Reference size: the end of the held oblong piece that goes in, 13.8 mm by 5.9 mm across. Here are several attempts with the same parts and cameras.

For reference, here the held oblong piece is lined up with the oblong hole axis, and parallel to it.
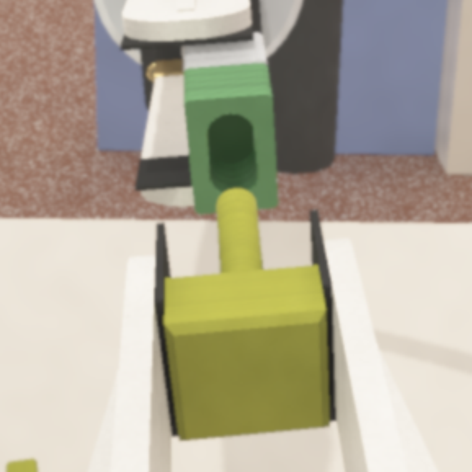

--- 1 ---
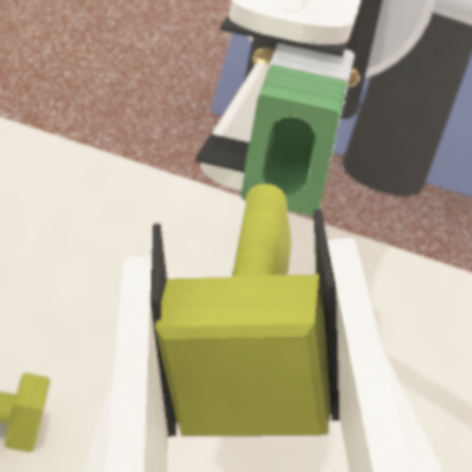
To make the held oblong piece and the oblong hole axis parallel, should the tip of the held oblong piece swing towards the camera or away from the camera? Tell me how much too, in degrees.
3 degrees away
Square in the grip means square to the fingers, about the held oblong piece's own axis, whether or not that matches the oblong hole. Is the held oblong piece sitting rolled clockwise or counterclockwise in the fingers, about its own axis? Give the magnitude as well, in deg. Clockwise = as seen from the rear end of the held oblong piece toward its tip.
4 degrees counterclockwise
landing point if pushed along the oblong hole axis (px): [296, 130]
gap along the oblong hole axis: 26 mm

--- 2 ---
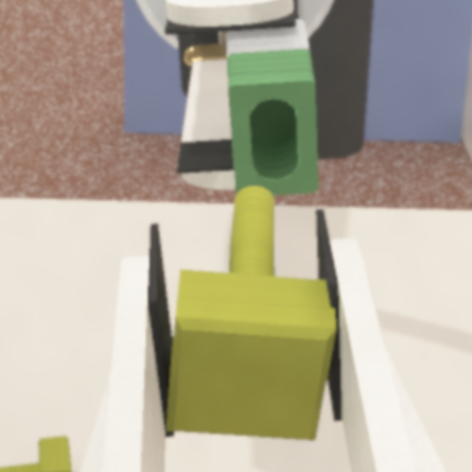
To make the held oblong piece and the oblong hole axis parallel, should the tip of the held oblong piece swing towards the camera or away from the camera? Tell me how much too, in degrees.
1 degree away
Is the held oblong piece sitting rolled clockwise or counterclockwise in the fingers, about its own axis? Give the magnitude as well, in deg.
9 degrees clockwise
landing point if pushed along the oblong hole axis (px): [247, 142]
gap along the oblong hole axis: 22 mm

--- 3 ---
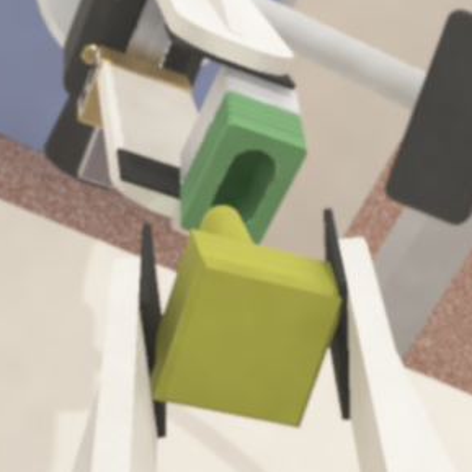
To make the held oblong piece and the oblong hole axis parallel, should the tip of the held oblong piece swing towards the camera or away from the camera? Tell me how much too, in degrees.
14 degrees towards
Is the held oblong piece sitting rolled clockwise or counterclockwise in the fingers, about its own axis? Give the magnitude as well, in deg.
22 degrees clockwise
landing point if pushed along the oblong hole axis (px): [209, 179]
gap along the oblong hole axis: 19 mm

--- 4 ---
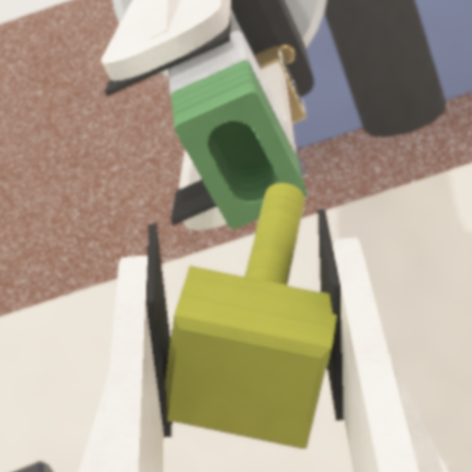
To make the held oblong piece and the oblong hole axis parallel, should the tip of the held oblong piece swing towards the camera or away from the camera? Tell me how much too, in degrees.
4 degrees away
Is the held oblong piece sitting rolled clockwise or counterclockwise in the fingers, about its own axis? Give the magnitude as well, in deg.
10 degrees clockwise
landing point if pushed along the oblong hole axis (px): [269, 166]
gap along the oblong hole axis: 14 mm

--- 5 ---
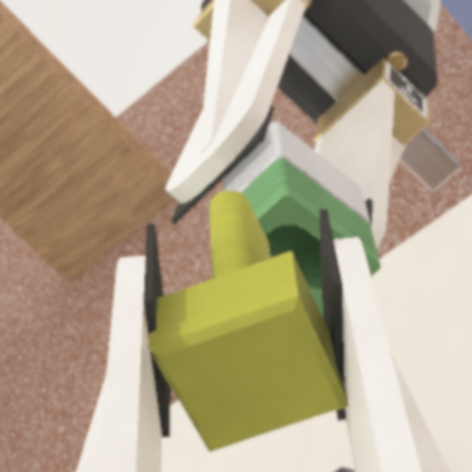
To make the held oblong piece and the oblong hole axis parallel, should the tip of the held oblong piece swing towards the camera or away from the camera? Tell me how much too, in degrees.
0 degrees
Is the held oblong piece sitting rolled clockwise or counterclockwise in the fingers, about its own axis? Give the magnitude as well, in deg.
18 degrees counterclockwise
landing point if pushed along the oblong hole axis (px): [237, 197]
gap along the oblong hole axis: 7 mm

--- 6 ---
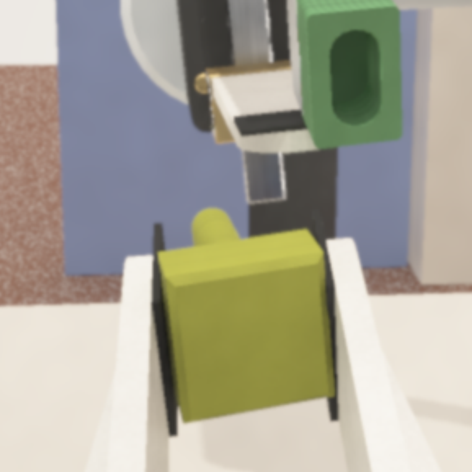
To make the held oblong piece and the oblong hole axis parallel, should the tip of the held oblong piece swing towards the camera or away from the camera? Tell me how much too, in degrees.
9 degrees towards
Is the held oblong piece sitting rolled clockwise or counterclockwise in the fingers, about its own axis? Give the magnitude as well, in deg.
1 degree counterclockwise
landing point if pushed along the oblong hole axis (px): [208, 221]
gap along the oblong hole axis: 9 mm

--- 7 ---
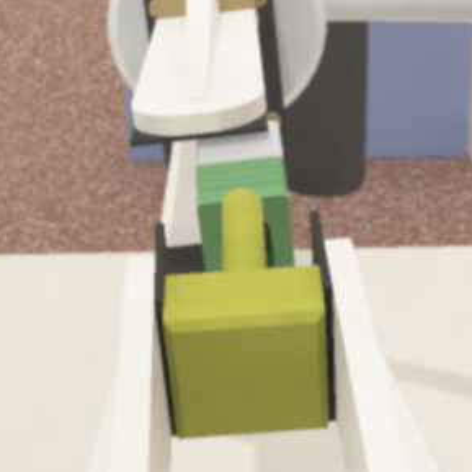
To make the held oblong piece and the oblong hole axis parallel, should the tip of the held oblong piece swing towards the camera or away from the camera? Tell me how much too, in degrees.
0 degrees
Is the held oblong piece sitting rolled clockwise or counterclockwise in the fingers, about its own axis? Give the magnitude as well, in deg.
0 degrees
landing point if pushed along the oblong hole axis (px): [242, 206]
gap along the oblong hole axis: 5 mm
